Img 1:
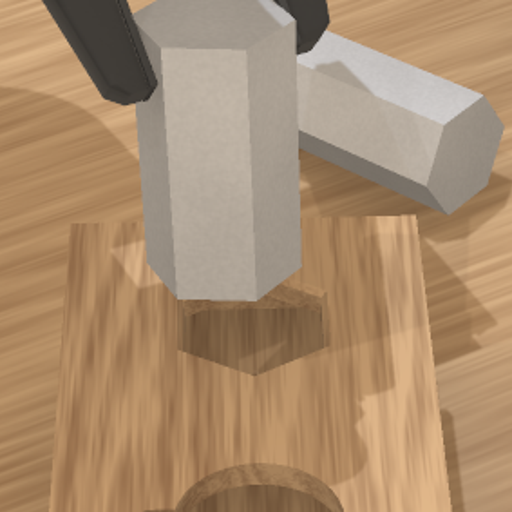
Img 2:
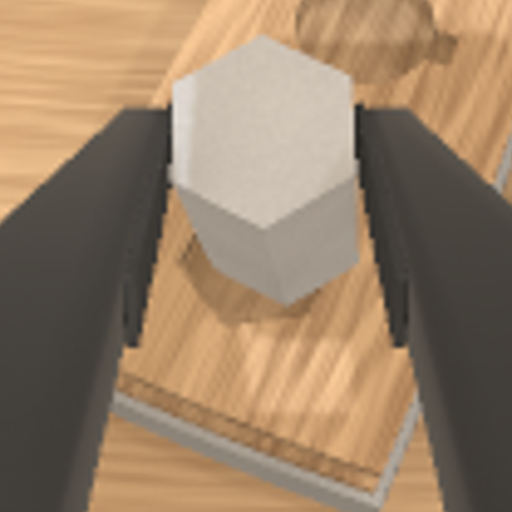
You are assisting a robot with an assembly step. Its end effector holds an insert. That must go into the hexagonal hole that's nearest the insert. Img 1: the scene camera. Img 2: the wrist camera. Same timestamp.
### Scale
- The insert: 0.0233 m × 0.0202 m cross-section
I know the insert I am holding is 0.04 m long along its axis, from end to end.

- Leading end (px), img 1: (224, 265)
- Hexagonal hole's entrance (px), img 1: (253, 319)
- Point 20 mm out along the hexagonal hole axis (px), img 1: (249, 213)
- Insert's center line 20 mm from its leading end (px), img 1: (218, 144)
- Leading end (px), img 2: (285, 227)
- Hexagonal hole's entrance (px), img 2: (260, 249)
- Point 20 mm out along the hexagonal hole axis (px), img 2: (254, 195)
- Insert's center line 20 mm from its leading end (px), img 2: (275, 183)
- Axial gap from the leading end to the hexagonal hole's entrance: 11.1 mm
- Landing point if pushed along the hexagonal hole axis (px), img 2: (286, 256)
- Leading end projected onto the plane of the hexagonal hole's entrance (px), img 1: (226, 322)
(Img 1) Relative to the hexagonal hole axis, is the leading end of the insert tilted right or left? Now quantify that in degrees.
0°
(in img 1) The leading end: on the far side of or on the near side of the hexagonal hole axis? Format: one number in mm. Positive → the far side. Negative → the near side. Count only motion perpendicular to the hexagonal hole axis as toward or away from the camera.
-0.5
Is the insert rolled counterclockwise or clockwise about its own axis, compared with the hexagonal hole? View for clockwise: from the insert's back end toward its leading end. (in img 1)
Counterclockwise
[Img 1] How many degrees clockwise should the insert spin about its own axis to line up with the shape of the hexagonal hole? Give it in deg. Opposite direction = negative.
24
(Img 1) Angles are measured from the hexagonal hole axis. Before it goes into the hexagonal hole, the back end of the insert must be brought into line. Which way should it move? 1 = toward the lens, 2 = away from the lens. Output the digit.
1
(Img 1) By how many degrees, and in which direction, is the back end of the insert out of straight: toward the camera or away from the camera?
7°, away from the camera
